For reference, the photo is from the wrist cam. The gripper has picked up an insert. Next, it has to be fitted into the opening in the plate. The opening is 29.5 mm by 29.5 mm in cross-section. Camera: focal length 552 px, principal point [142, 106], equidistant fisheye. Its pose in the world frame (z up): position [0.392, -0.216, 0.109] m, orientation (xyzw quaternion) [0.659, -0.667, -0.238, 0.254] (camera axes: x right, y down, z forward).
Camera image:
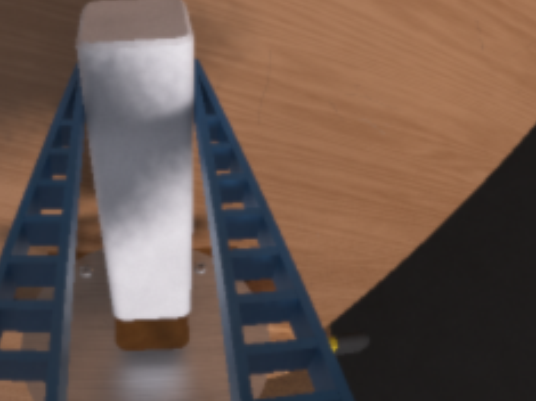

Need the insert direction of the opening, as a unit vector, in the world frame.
[-1.00, -0.02, 0.00]
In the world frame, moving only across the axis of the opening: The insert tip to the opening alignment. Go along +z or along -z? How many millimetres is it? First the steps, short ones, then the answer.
Move right ≈ 0.0 mm, along [0.02, -1.00, 0.02]
Move to the far side ≈ 0.1 mm, along [0.00, -0.02, -1.00]
z: 0.0 × 0.02 + 0.1 × -1.0 = -0.1 mm
So: -z, 0.1 mm
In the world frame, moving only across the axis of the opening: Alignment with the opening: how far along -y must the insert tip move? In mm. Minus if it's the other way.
0.0
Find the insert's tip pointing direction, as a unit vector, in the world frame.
[-0.99, -0.04, 0.12]
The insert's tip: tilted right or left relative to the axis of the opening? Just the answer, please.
right
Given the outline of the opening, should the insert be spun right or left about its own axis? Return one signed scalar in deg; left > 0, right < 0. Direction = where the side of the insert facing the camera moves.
0
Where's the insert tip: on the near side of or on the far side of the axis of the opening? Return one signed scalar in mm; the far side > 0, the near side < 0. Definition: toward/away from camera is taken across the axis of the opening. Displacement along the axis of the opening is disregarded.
-0.1
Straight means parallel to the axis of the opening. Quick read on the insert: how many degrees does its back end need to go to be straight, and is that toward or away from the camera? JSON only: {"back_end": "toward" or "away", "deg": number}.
{"back_end": "toward", "deg": 7}
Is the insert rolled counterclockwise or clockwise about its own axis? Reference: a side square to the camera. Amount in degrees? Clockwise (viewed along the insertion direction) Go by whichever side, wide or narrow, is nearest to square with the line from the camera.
clockwise, 1 degree
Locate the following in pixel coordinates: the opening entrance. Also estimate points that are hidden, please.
[151, 317]
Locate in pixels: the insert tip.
[151, 290]
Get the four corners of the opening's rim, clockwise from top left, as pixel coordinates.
[115, 287], [185, 285], [190, 348], [114, 351]
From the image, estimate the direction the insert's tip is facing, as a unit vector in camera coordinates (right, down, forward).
[0.05, 0.83, 0.55]
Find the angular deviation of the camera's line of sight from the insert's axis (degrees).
37 degrees
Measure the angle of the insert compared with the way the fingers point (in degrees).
95 degrees
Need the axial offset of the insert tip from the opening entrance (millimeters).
22.7 mm
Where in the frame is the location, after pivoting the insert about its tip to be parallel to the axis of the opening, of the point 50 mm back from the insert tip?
[149, 207]
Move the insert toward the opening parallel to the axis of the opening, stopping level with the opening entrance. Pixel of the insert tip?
[151, 317]
